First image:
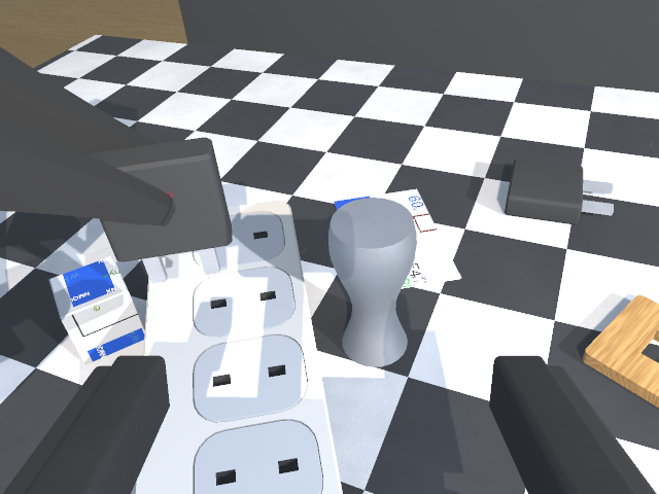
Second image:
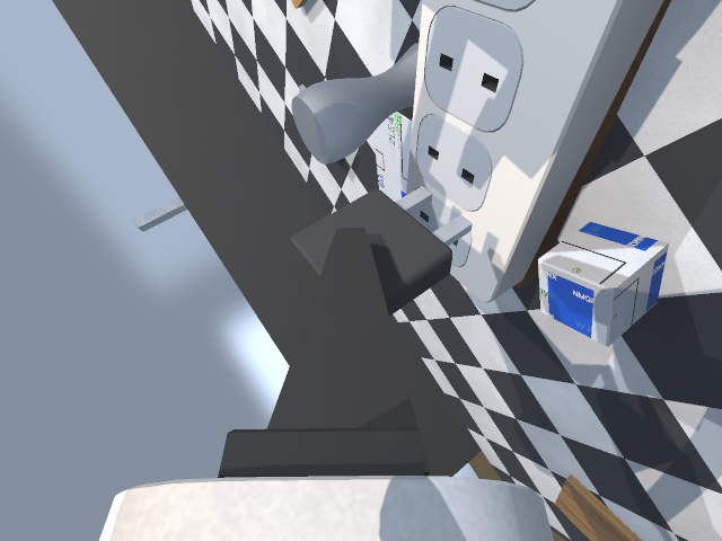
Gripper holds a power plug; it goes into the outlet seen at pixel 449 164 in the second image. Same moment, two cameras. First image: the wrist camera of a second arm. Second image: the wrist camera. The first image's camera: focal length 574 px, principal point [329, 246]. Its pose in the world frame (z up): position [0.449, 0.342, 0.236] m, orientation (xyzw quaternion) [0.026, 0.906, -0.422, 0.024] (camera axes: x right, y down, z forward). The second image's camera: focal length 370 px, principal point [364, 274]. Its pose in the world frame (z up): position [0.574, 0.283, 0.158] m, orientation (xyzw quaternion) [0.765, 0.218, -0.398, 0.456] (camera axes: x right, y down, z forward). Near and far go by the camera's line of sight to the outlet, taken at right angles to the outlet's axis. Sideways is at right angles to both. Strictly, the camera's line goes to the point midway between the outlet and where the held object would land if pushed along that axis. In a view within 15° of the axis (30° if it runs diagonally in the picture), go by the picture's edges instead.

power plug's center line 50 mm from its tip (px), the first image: [153, 175]
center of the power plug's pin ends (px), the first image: [186, 275]
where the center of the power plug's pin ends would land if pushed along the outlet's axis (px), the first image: [197, 307]
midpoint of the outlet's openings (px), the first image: [243, 299]
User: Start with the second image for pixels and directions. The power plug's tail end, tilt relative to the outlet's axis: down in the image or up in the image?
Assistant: down
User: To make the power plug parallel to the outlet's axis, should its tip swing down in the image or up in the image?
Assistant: down
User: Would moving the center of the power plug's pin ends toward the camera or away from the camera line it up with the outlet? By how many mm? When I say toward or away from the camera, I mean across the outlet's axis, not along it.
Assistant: away, 13.3 mm
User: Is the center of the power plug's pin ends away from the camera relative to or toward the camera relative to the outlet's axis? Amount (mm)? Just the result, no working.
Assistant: toward, 13.3 mm
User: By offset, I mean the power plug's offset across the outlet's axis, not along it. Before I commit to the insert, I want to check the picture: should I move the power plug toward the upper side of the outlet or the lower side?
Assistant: Move it toward the upper side in the picture.
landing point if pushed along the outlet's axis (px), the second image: [483, 187]
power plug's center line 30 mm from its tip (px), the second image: [387, 244]
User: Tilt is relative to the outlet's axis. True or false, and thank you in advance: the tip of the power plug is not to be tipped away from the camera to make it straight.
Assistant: False
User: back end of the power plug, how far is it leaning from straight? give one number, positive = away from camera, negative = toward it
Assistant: +4°
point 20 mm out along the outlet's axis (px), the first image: [235, 270]
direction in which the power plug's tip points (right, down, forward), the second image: [0.81, -0.52, 0.28]
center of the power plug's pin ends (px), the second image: [446, 207]
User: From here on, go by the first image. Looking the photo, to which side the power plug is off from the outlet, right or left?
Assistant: Left
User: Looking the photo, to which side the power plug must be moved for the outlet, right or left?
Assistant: Right
